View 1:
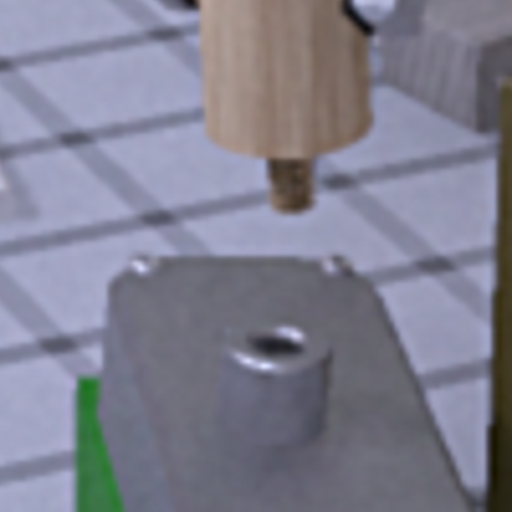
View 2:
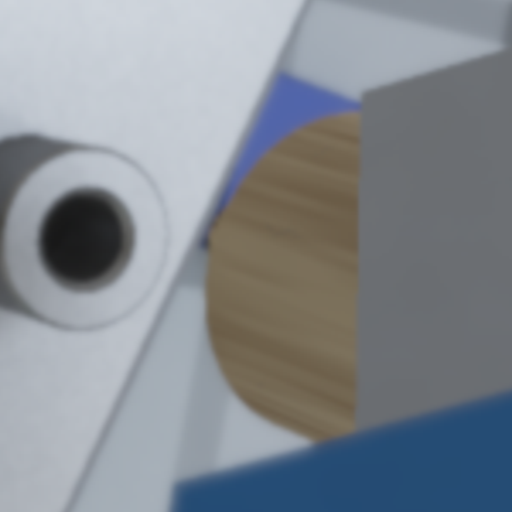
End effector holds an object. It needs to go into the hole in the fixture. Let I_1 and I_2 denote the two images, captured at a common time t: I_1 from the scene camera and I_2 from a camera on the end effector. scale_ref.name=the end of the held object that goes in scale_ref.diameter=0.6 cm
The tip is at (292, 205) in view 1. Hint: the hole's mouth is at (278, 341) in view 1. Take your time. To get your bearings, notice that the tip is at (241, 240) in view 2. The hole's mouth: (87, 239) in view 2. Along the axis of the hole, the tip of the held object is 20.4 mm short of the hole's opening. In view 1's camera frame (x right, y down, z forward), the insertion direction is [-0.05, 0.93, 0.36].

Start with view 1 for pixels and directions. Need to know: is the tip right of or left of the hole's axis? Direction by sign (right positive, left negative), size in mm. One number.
0.2
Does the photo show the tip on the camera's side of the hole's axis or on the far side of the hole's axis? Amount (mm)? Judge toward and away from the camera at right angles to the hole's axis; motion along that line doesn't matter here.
camera's side, 2.8 mm
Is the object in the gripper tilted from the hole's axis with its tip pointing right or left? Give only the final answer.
right
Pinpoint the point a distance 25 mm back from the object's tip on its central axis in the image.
(283, 19)
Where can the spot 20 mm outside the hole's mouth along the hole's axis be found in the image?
(292, 198)
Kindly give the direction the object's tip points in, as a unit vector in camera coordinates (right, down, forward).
[0.09, 0.94, 0.34]
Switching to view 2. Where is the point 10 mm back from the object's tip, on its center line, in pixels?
(332, 272)
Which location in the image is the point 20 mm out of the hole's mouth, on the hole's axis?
(215, 274)
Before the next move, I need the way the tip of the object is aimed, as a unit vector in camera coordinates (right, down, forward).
[-0.61, -0.24, 0.75]
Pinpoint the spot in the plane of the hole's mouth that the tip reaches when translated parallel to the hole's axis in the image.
(108, 208)
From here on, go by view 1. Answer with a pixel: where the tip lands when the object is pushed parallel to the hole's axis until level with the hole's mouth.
(278, 352)
